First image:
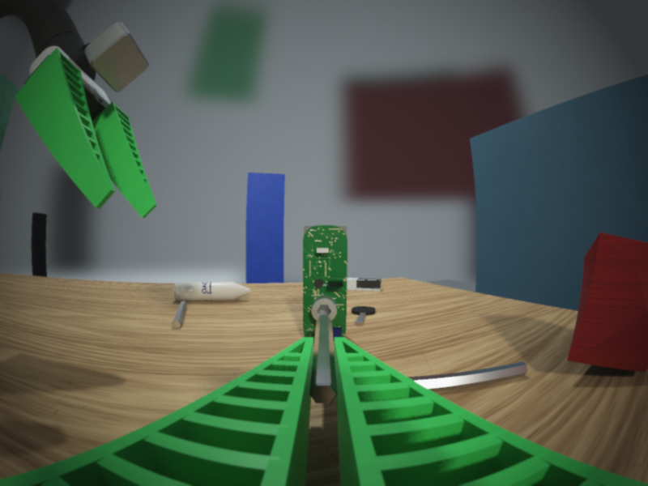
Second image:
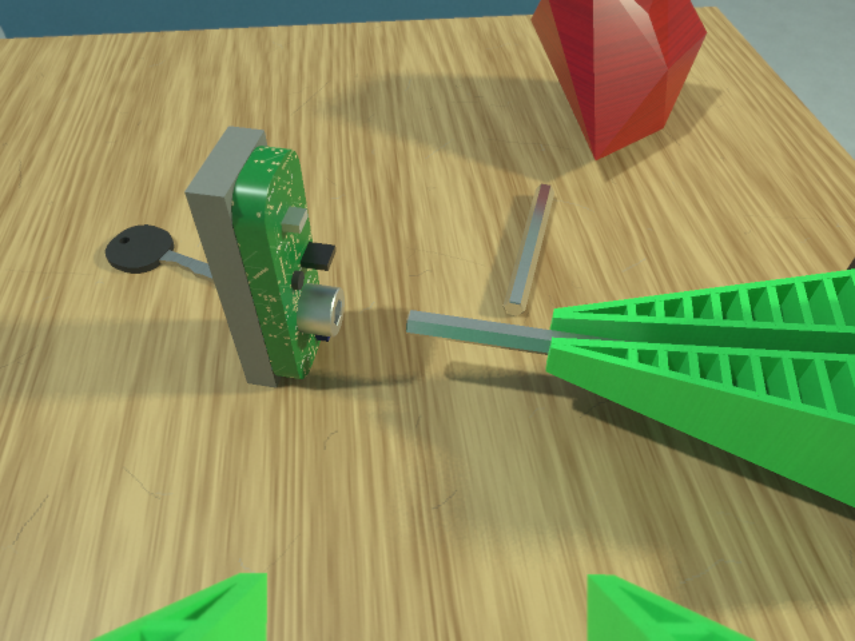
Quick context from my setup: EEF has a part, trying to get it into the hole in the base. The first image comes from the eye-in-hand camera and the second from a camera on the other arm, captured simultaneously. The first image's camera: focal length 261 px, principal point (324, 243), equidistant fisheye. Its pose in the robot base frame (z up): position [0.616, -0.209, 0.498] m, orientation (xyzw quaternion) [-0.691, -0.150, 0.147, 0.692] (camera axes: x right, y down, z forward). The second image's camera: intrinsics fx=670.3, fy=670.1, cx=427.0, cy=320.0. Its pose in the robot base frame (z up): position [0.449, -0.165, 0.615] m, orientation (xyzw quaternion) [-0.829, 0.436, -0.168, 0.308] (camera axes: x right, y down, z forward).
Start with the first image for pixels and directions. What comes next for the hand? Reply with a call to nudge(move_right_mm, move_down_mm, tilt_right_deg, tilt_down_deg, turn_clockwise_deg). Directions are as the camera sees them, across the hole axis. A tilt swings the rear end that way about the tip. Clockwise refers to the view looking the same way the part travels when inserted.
nudge(0.0, 0.1, 0, 0, 0)
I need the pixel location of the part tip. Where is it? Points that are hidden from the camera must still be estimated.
(324, 321)
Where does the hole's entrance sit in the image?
(324, 310)
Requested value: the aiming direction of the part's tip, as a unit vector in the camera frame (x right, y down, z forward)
[0.00, 0.00, 1.00]
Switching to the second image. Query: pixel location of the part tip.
(407, 322)
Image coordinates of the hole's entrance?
(338, 312)
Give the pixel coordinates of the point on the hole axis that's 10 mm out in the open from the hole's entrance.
(368, 316)
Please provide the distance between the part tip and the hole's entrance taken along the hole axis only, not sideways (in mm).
22.6 mm
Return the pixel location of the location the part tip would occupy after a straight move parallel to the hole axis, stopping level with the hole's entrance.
(338, 312)
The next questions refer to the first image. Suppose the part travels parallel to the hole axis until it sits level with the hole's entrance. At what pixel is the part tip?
(324, 310)
